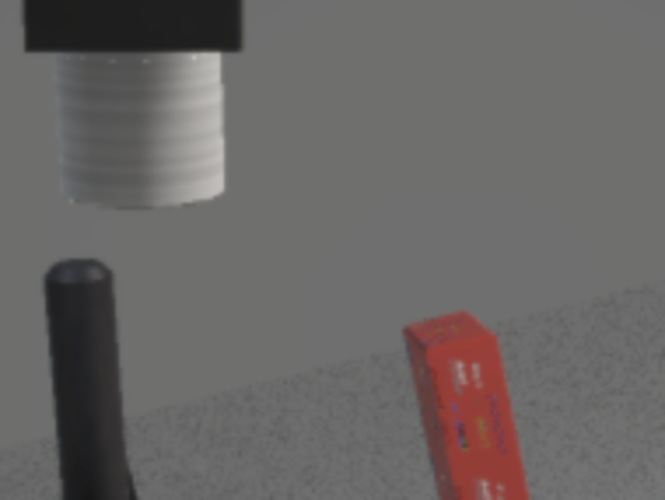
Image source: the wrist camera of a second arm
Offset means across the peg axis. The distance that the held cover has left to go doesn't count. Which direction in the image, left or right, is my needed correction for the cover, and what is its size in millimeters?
Left, 6.0 mm

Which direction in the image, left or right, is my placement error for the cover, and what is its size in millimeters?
Right, 6.0 mm

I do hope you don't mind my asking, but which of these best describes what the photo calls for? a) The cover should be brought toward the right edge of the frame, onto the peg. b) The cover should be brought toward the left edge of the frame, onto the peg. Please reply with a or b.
b

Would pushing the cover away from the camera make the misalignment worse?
Yes
